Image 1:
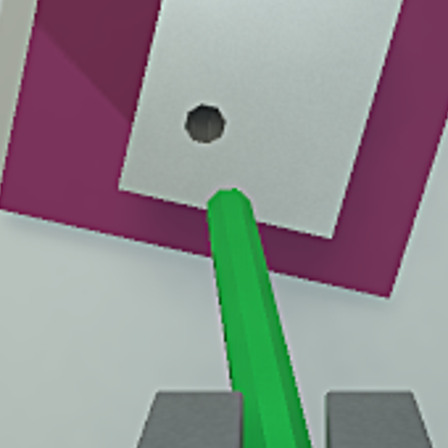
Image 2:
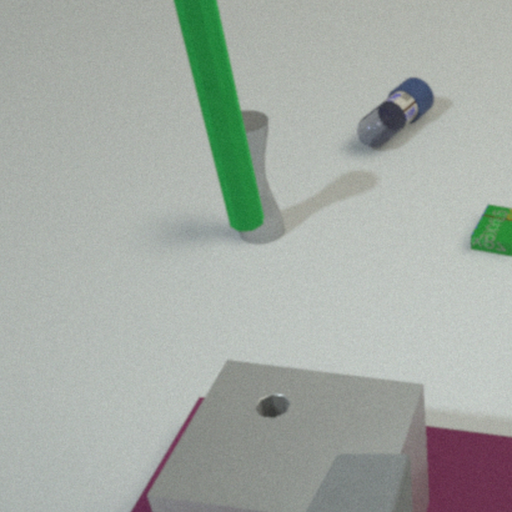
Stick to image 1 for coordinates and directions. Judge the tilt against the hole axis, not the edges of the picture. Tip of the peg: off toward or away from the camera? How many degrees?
Toward, 2°
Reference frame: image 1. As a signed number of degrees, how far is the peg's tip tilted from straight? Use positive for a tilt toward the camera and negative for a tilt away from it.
+2°
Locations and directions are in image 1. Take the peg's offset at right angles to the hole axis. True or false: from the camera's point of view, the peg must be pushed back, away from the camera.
True
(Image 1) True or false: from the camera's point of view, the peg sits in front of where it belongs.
True
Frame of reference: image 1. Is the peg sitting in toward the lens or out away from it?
in
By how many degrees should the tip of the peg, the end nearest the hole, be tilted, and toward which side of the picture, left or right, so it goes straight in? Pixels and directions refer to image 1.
4° to the right
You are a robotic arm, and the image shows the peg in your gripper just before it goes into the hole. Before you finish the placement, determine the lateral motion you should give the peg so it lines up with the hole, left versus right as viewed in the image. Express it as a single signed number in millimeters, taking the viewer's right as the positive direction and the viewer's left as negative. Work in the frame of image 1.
-4.4 mm
